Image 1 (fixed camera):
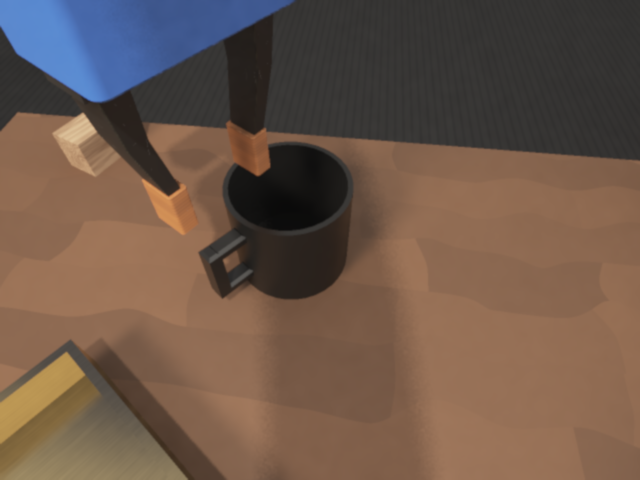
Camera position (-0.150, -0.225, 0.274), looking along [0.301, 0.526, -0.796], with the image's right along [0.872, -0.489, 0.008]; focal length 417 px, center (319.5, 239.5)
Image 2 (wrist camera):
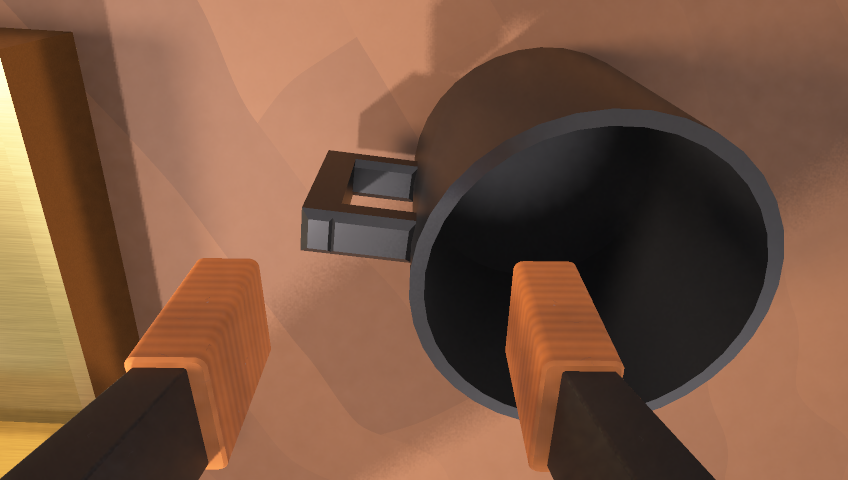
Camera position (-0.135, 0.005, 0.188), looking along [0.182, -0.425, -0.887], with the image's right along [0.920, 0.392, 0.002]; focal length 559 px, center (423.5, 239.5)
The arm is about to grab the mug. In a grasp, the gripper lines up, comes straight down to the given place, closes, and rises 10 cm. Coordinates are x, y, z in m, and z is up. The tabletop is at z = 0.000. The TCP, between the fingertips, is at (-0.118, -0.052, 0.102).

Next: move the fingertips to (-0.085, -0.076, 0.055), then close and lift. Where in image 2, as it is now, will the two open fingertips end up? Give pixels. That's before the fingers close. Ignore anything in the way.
(394, 318) and (549, 319)

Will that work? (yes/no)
yes

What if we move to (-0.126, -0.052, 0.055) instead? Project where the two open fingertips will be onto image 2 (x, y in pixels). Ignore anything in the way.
(283, 195) and (459, 197)

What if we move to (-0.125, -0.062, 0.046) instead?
(281, 212) and (442, 214)

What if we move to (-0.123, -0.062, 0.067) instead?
(272, 254) and (454, 255)

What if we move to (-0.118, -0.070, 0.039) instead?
(301, 235) and (451, 237)

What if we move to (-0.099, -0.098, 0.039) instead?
(332, 325) and (470, 326)

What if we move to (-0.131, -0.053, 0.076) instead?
(237, 229) and (439, 231)

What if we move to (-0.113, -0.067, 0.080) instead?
(292, 311) and (485, 312)

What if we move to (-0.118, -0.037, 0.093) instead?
(299, 219) and (539, 221)
